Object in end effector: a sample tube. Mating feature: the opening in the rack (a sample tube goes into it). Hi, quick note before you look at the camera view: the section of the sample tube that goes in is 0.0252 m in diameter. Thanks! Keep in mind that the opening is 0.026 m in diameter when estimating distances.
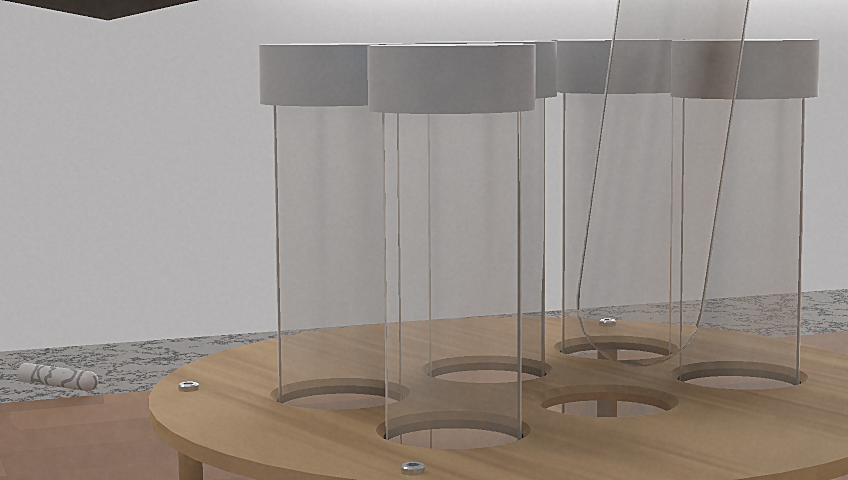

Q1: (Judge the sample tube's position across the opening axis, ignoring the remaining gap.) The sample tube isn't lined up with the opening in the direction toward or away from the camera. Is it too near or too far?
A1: Too far

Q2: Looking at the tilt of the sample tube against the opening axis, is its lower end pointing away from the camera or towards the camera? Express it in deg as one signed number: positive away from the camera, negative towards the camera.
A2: 1.4

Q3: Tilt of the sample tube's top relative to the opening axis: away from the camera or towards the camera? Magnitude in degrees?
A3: 1.4° towards

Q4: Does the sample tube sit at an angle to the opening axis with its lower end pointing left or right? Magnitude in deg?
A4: 7.5° left

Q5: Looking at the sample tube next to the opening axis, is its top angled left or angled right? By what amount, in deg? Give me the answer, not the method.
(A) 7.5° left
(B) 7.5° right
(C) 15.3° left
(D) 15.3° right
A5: B

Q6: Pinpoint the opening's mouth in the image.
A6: (606, 400)

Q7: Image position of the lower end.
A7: (630, 363)

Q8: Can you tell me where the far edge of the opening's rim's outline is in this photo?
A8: (606, 385)

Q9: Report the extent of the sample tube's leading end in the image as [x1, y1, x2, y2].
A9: [618, 360, 643, 367]

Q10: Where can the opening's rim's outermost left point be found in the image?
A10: (540, 398)

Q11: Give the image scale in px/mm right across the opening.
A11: 5.0

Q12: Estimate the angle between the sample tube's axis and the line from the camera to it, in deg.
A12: 76.9

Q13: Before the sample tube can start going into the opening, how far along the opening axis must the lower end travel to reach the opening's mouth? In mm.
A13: 6.8 mm

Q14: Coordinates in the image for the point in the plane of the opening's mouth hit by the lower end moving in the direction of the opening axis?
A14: (630, 396)

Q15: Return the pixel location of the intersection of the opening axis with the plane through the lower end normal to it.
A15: (606, 366)

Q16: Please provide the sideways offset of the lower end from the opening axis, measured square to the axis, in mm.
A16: 5.9
